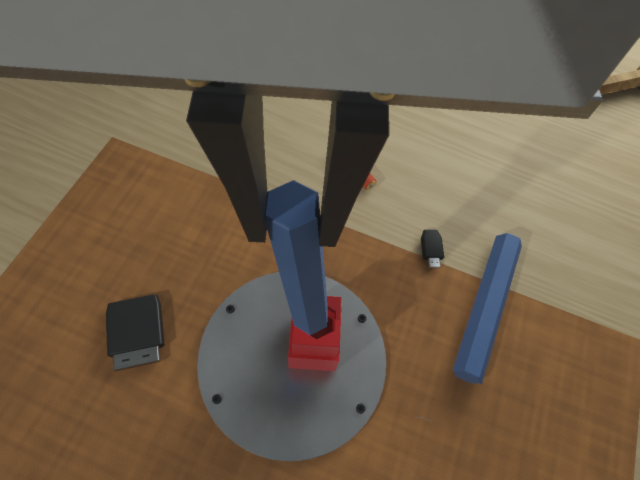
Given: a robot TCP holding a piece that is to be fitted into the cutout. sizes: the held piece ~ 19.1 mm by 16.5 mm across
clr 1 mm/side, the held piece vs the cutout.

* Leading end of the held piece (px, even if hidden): [311, 317]
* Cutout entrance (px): [317, 319]
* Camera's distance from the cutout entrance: 25.6 cm
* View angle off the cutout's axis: 18°
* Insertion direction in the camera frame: [-0.05, 0.46, 0.89]
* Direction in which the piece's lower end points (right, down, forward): [0.04, 0.48, 0.88]
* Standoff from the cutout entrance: 13 mm
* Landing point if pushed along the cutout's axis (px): [310, 325]
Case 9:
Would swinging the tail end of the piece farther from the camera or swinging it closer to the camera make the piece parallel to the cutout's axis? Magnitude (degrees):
Closer, 1°
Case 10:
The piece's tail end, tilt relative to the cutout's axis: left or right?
Left
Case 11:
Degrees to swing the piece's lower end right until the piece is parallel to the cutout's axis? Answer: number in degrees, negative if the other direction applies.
-6
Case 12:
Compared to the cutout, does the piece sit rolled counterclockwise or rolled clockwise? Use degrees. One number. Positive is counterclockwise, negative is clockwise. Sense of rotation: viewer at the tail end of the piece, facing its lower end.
1
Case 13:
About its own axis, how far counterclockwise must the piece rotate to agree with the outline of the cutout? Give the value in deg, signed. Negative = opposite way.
-1
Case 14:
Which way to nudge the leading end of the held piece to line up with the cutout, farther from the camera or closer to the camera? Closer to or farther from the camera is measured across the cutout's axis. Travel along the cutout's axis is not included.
Farther
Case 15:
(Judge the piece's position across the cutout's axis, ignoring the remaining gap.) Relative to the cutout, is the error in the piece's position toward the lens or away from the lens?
Toward the lens
